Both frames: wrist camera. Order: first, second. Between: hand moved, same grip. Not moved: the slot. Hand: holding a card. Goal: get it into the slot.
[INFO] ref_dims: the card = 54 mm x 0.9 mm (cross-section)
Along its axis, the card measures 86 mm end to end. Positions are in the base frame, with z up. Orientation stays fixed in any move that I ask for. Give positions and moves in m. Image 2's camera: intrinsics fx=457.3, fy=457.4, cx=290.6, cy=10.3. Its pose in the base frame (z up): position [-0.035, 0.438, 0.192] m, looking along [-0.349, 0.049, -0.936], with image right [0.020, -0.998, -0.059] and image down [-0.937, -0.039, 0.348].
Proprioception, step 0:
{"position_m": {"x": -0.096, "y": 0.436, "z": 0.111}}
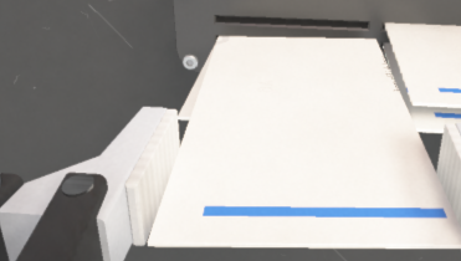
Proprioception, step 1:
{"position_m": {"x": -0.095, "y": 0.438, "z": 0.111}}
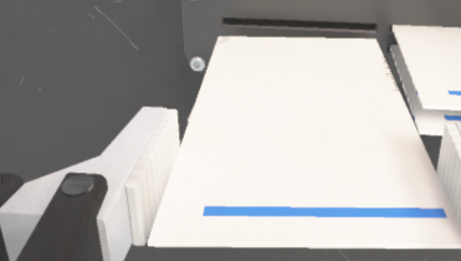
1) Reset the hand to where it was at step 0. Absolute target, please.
{"x": -0.096, "y": 0.436, "z": 0.111}
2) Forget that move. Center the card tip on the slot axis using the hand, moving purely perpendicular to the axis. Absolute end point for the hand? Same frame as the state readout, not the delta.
{"x": -0.094, "y": 0.438, "z": 0.111}
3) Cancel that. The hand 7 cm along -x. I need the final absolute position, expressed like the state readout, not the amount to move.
{"x": -0.165, "y": 0.438, "z": 0.111}
